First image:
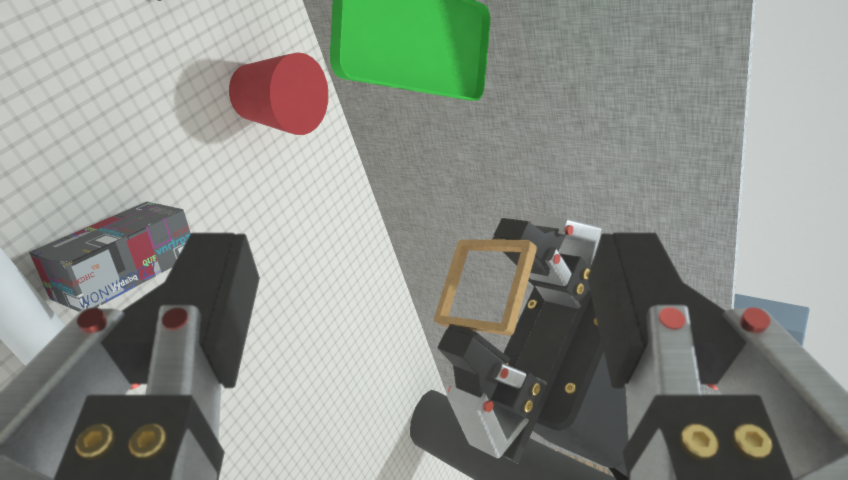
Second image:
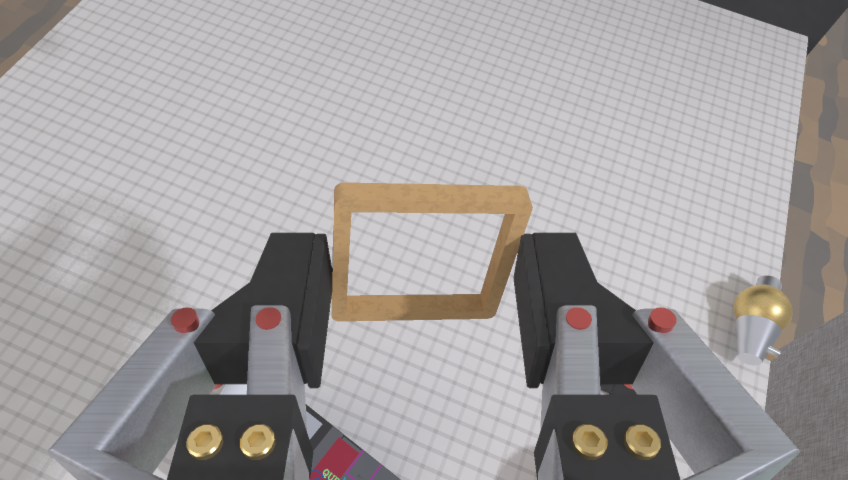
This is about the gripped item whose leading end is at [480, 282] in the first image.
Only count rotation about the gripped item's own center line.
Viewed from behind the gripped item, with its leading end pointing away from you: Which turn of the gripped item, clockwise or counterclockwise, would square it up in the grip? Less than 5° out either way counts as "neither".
Counterclockwise

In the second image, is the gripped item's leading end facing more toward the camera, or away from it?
Away

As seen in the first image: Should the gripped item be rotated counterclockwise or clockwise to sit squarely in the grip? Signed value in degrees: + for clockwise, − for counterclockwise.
7

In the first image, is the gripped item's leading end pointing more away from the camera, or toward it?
Toward
